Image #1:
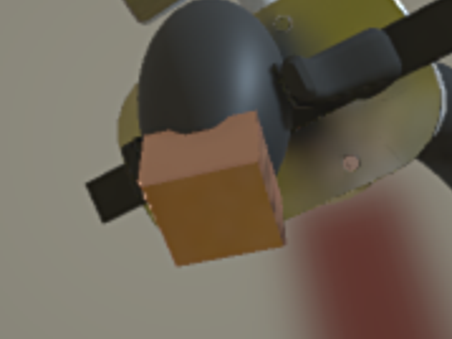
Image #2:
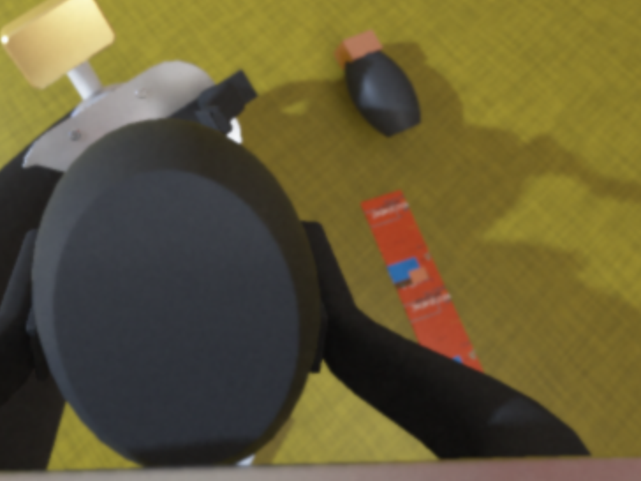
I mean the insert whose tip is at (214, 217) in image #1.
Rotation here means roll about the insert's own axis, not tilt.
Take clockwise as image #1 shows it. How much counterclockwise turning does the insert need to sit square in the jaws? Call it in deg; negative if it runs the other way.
16.7
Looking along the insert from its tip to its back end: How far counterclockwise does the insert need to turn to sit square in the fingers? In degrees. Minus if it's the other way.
16.7
